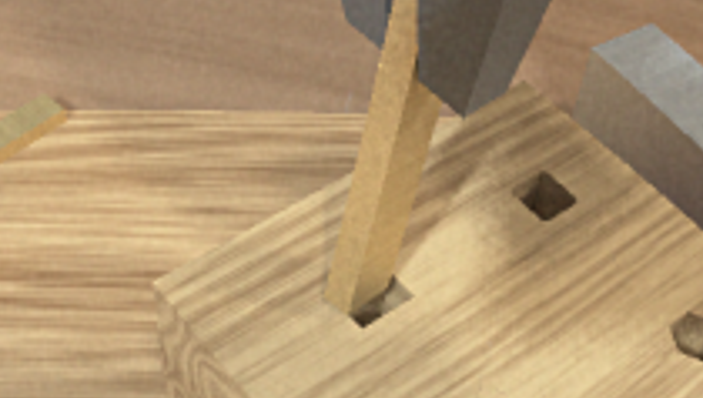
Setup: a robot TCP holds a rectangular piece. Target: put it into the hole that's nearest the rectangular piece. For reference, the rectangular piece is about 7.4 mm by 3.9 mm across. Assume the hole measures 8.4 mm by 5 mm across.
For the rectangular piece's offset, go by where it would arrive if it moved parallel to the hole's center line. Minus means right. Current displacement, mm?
2.5 mm
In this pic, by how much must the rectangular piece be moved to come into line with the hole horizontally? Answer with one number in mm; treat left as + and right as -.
-2.5 mm
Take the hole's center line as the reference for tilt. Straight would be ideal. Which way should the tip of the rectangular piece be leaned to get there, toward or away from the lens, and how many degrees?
Away from the lens, 8°
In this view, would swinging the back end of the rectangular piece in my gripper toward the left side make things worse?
No
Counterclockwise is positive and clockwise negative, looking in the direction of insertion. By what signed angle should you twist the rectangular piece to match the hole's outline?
-8°
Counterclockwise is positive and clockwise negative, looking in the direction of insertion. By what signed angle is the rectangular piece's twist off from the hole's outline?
+8°
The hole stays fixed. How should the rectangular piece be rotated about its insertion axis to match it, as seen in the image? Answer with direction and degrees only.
clockwise 8 degrees
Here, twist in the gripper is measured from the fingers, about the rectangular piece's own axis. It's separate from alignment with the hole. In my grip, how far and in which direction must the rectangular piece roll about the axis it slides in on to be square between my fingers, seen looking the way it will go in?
9° clockwise
